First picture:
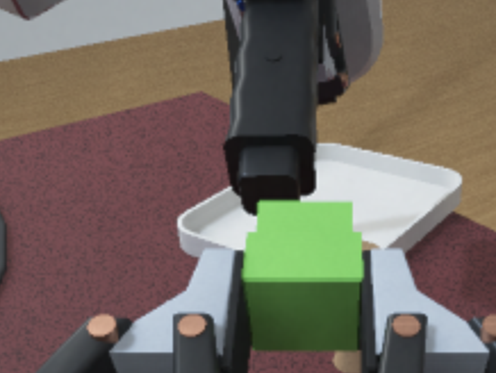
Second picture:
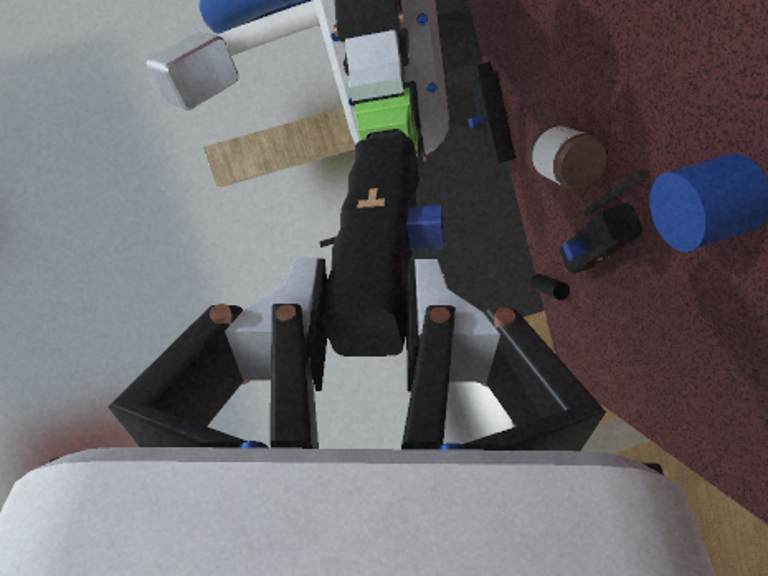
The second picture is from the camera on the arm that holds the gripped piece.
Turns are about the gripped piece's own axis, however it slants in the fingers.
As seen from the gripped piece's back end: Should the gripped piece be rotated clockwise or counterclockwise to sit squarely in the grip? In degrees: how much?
10 degrees clockwise
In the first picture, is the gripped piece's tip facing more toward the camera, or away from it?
toward
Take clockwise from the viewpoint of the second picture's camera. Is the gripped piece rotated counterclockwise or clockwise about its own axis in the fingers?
counterclockwise
